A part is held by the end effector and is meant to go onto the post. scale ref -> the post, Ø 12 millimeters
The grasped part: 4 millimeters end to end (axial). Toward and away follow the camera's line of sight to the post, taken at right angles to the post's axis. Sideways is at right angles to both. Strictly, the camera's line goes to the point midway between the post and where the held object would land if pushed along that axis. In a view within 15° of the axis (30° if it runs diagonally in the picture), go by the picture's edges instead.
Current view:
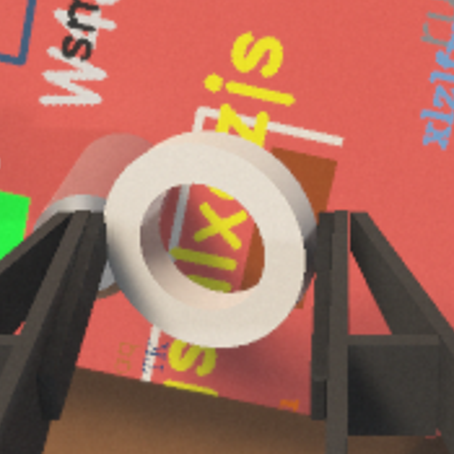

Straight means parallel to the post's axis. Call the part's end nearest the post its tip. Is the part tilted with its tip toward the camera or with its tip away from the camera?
It's tilted 9° with its tip toward the camera.
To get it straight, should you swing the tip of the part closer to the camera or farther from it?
farther
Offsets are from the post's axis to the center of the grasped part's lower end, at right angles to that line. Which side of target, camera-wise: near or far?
Near.
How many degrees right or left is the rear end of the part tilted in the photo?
15° left.
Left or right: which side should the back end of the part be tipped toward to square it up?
Right
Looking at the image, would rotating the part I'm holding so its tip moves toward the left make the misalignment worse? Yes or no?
No
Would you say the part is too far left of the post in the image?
No
